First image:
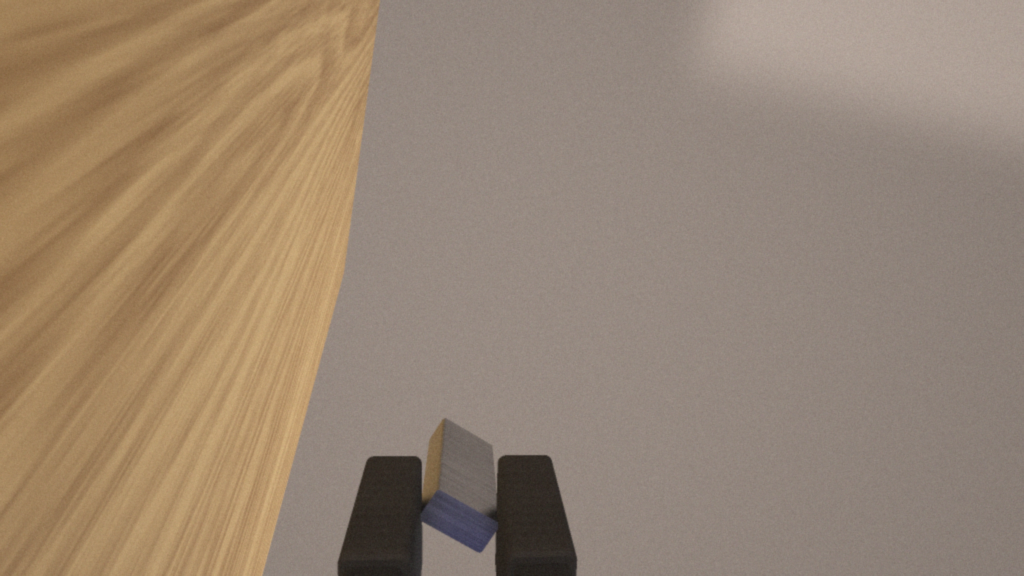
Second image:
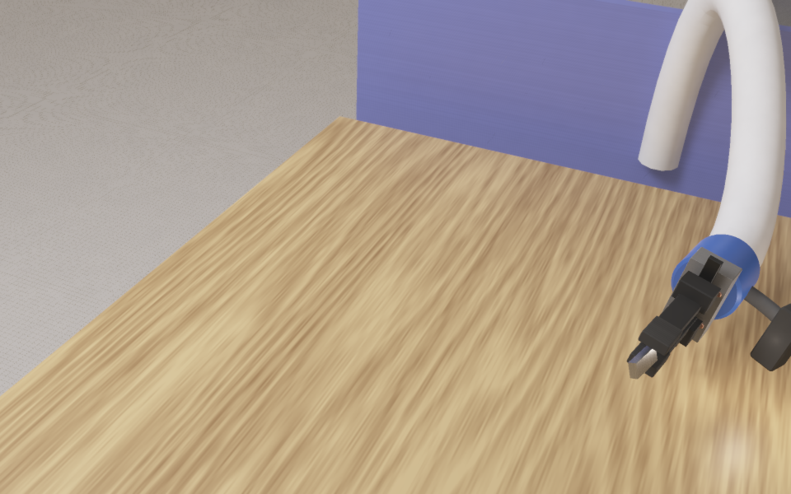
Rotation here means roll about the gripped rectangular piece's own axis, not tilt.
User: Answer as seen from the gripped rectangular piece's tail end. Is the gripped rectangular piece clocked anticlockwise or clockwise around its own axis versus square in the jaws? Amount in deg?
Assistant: clockwise, 32°

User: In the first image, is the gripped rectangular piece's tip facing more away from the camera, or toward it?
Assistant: away

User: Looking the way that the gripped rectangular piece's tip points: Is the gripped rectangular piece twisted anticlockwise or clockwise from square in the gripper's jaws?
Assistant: clockwise

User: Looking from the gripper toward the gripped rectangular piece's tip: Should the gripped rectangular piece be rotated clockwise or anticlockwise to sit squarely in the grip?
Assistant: anticlockwise

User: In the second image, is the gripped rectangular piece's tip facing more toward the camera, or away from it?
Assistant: toward
